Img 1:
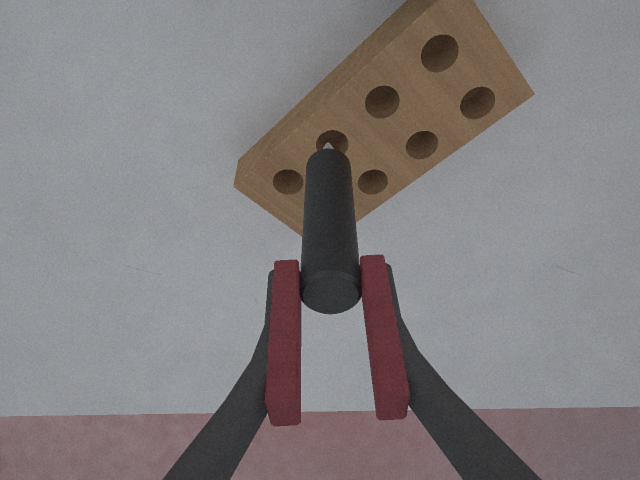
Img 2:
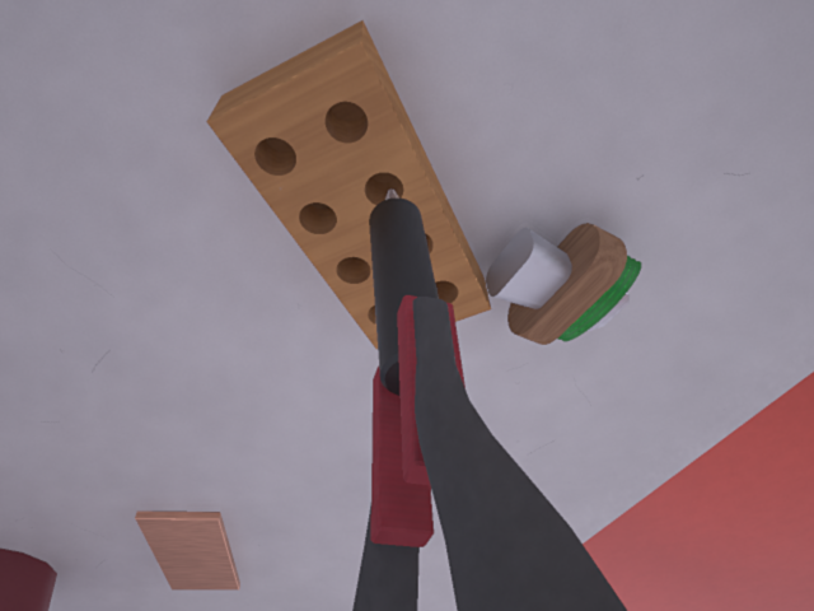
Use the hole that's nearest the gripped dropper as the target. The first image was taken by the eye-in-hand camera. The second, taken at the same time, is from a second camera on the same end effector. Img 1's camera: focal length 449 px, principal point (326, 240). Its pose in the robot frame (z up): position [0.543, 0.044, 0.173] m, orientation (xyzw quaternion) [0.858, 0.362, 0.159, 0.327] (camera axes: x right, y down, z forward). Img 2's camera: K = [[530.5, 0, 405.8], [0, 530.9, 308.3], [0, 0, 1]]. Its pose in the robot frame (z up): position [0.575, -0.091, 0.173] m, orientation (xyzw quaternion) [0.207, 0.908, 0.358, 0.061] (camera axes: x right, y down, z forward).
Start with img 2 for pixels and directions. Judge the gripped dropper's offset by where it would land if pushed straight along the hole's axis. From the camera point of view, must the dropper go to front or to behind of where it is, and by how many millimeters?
To behind, 1.0 mm

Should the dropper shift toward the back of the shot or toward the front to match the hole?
Toward the back

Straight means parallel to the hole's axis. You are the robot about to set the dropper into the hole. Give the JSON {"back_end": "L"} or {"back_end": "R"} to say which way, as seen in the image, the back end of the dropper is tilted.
{"back_end": "R"}

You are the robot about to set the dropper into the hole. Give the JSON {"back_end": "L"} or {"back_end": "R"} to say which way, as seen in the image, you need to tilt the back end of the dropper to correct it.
{"back_end": "L"}

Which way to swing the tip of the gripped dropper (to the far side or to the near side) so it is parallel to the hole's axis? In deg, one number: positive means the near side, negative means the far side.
1
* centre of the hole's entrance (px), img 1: (332, 144)
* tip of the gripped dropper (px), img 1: (328, 144)
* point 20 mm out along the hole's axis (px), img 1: (334, 174)
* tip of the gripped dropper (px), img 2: (391, 191)
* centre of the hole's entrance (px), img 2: (384, 190)
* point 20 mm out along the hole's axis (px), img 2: (384, 224)
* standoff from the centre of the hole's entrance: 3.0 mm
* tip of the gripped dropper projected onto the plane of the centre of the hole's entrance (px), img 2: (391, 187)
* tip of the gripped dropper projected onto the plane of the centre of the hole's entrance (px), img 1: (327, 140)
